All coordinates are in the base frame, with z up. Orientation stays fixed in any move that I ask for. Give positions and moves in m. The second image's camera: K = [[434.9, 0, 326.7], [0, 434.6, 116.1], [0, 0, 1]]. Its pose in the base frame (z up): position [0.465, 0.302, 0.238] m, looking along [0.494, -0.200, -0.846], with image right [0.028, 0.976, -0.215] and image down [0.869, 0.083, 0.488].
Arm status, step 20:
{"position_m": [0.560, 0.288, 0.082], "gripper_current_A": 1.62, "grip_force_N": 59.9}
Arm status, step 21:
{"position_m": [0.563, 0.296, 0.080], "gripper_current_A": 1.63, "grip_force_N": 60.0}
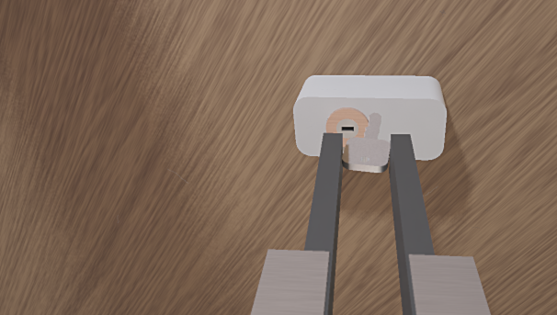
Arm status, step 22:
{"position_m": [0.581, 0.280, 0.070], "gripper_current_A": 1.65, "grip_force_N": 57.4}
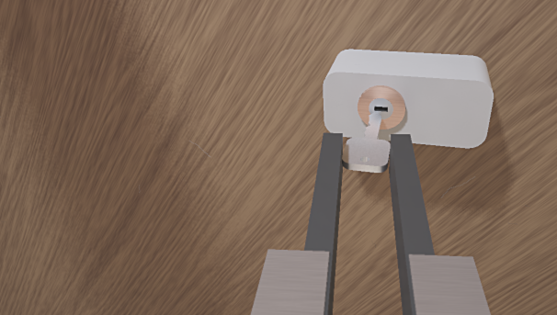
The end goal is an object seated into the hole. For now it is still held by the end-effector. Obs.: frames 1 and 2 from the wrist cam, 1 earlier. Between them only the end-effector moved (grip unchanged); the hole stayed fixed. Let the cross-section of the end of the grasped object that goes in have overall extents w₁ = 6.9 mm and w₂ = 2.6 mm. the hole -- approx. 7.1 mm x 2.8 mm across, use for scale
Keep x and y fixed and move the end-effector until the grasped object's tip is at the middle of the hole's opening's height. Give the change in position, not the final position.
[0.000, 0.000, 0.000]
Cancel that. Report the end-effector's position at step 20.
[0.560, 0.288, 0.082]
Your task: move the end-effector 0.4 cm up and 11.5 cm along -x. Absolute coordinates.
[0.466, 0.280, 0.074]
